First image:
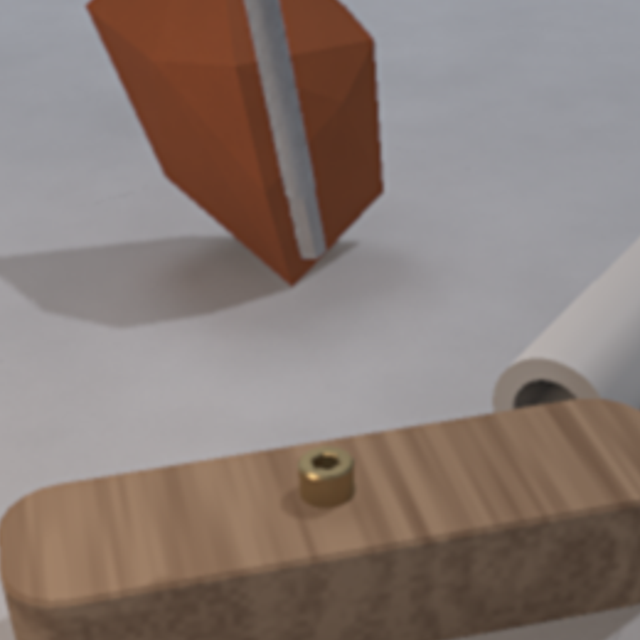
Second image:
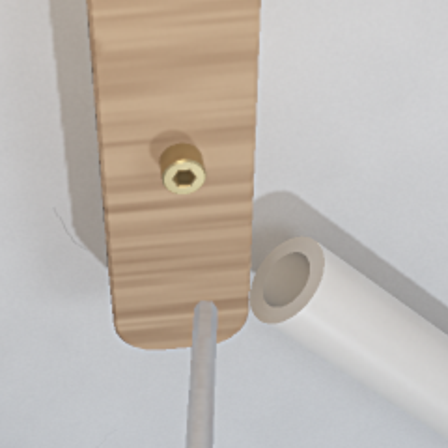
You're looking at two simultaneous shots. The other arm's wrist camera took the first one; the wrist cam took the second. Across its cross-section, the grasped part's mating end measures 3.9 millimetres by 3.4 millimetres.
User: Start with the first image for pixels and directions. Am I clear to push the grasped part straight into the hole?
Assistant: Not yet. Swing the grasped part's rear end 7 degrees right and 11 degrees to the far side, pivoting on its tip. Shift the grasped part 1 mm to the far side. Then guide it straight in.
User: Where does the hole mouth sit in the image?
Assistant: (325, 461)
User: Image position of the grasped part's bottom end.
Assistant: (313, 251)
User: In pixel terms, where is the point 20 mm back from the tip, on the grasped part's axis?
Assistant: (286, 123)
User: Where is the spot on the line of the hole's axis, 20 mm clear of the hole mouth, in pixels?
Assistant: (319, 345)
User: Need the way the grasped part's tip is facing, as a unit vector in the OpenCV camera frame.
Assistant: [0.16, 0.66, 0.73]
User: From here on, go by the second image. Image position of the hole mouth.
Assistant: (184, 178)
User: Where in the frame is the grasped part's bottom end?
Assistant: (205, 308)
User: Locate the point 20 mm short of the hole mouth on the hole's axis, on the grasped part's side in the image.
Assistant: (198, 248)
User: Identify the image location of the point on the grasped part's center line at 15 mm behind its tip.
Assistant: (203, 367)
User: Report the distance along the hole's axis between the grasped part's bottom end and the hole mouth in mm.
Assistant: 35 mm
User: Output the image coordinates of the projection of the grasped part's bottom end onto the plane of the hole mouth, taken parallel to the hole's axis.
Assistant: (180, 178)
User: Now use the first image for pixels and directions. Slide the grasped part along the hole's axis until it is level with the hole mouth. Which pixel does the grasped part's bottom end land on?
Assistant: (325, 464)
